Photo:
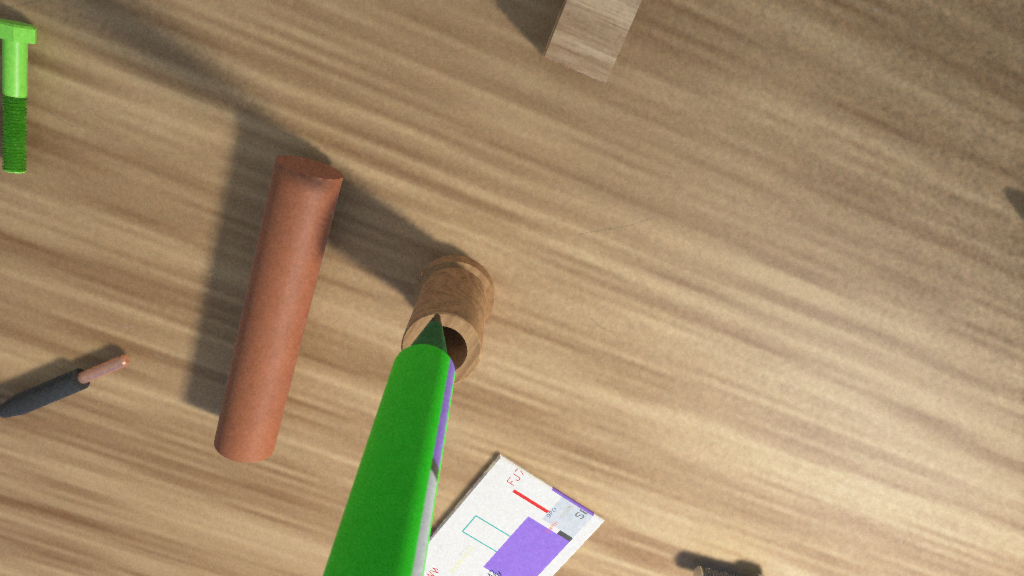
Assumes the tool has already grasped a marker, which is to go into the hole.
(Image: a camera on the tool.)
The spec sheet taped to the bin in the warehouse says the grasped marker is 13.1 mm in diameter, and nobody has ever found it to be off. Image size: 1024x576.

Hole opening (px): [441, 350]
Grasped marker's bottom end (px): [437, 316]
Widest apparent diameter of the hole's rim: 52 px
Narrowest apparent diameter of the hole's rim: 47 px
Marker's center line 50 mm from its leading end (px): [408, 436]
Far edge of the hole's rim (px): [435, 372]
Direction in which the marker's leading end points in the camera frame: [0.00, -0.39, 0.92]
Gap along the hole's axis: 6 mm
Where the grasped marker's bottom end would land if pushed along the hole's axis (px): [439, 307]

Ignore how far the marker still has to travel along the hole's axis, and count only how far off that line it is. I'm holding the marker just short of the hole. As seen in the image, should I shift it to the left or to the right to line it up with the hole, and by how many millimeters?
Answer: To the right, 3 mm

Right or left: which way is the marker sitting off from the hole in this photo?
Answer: left

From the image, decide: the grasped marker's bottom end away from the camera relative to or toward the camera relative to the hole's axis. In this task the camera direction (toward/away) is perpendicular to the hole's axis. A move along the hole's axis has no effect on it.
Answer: Toward

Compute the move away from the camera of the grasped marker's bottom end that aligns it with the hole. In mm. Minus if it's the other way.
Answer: 11

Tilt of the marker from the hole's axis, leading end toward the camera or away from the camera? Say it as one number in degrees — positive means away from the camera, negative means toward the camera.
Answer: -3

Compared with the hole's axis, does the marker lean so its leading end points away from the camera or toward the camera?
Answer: Toward

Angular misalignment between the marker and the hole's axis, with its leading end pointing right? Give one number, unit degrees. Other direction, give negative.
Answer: -1
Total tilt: 3°
